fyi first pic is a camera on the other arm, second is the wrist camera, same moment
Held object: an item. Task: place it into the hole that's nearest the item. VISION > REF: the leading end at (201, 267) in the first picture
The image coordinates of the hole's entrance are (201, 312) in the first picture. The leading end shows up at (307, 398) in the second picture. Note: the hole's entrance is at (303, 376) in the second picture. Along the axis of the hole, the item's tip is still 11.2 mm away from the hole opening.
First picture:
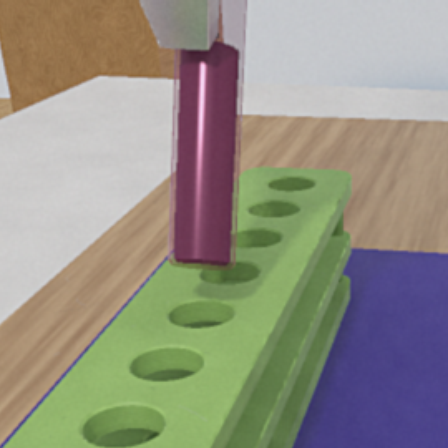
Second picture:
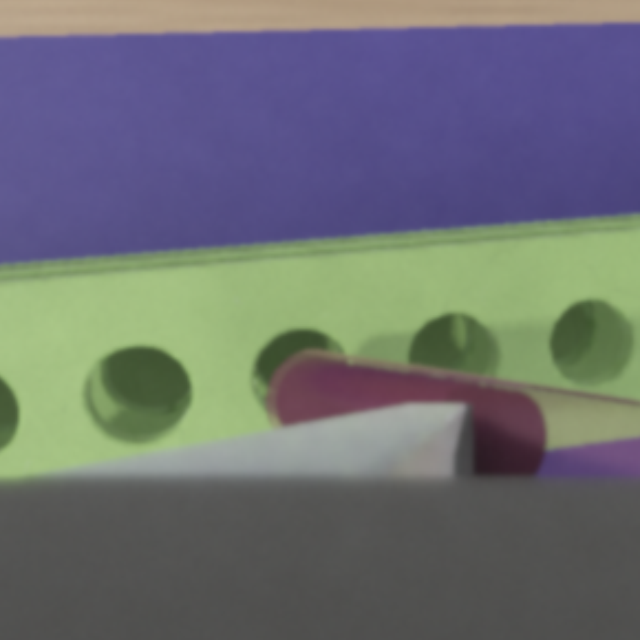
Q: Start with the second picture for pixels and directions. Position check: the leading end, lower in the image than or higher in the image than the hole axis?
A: Lower

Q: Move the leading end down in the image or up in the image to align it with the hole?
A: Up

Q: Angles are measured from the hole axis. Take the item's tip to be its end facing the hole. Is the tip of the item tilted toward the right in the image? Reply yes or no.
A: no

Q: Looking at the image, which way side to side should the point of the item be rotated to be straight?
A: Right

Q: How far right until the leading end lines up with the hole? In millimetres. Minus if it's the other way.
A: 0

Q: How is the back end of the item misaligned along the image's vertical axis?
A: Tilted up

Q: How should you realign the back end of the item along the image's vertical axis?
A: Tilt it down
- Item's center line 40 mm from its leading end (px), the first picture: (208, 77)
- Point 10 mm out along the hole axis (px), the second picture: (307, 389)
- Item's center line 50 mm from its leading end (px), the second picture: (535, 449)
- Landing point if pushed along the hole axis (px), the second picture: (303, 383)
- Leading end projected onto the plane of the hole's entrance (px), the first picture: (205, 313)

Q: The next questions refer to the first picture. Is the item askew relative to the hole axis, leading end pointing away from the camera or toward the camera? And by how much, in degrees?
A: Toward, 26°

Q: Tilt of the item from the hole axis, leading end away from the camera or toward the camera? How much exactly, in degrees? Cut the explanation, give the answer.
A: Toward, 26°

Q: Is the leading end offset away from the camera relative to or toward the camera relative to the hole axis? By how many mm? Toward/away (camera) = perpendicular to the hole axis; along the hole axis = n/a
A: Toward, 1 mm

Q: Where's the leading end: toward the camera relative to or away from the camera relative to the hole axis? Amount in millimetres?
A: Toward, 1 mm
